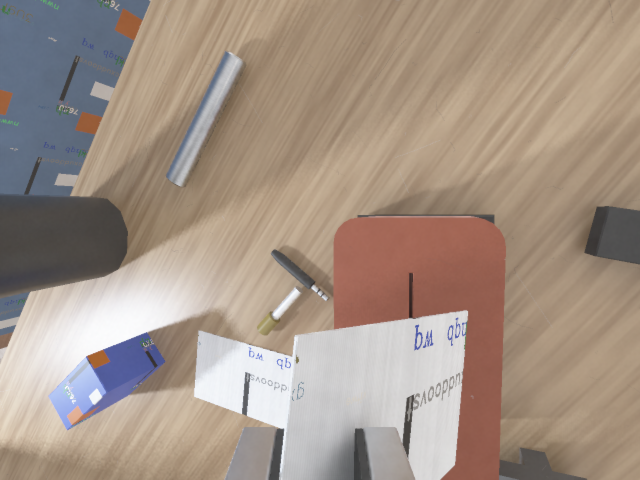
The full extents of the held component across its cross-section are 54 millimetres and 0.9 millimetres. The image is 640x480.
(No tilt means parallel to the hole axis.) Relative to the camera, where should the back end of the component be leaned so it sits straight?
Away from the camera

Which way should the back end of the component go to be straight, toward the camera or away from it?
Away from the camera, by 8°.

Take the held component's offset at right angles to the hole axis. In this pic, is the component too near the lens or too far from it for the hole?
Too far

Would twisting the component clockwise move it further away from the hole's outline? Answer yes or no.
Yes

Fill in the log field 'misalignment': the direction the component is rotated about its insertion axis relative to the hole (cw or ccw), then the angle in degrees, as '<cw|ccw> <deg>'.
cw 2

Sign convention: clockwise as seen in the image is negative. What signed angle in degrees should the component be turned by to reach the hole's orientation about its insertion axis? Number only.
2

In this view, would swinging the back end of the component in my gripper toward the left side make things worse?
Yes

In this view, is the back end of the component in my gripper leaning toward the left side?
Yes

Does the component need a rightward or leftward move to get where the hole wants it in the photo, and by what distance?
Leftward, 20.1 mm

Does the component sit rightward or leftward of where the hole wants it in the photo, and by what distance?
Rightward, 20.1 mm
